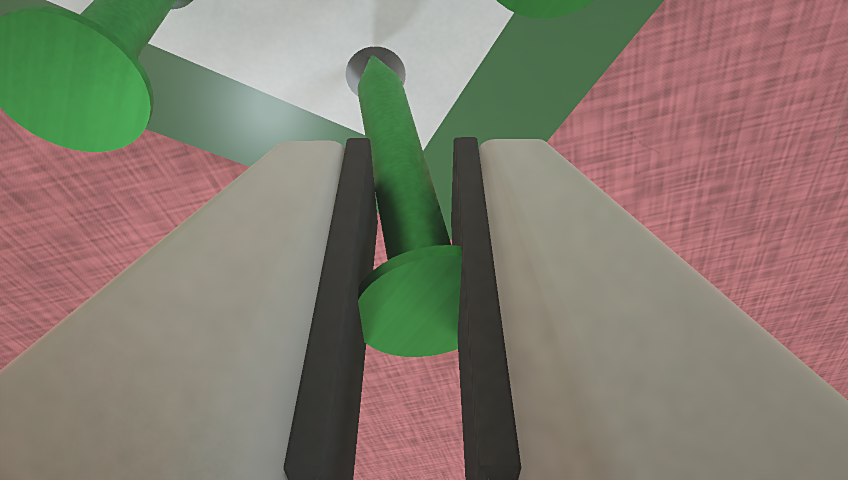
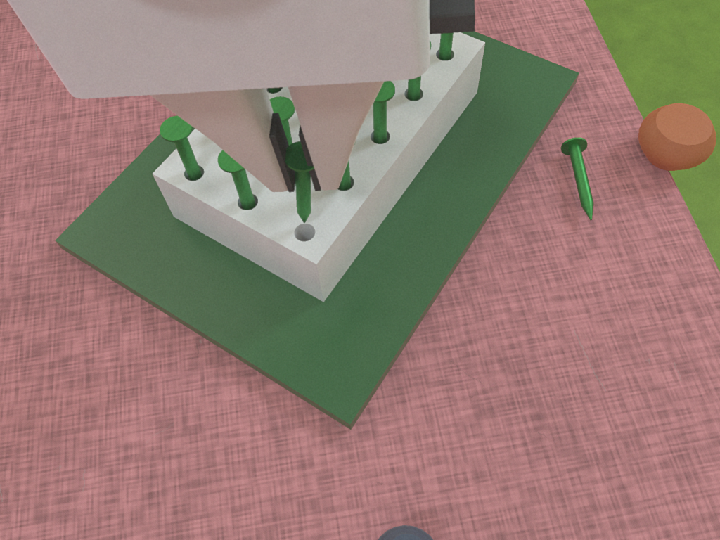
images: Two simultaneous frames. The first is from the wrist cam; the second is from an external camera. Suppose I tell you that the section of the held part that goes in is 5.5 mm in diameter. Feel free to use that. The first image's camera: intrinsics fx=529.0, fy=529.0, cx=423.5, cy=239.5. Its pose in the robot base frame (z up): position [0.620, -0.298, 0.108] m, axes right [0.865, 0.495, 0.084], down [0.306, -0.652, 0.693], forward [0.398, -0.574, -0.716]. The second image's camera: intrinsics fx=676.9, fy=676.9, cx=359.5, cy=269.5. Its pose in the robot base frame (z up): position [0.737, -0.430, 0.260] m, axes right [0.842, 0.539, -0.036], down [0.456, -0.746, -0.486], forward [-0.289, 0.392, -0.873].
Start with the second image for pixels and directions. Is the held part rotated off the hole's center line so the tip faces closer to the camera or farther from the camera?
Farther
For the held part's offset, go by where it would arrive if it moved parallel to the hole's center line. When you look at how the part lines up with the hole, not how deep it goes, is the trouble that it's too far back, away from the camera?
Yes
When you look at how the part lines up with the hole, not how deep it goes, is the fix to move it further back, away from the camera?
No
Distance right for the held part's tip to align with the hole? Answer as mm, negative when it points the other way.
-0.7
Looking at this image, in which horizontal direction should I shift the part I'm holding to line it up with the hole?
To the left.
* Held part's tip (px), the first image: (372, 58)
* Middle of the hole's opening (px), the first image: (375, 75)
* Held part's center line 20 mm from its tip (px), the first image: (393, 146)
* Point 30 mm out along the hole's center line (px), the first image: (381, 221)
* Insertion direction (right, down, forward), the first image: [-0.08, -0.69, 0.72]
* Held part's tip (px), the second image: (304, 222)
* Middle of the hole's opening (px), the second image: (304, 232)
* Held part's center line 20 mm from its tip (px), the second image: (303, 192)
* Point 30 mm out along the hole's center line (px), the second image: (295, 186)
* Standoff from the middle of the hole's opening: 2.0 mm
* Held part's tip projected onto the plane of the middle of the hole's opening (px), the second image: (304, 224)
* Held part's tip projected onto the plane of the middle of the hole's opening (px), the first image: (372, 51)
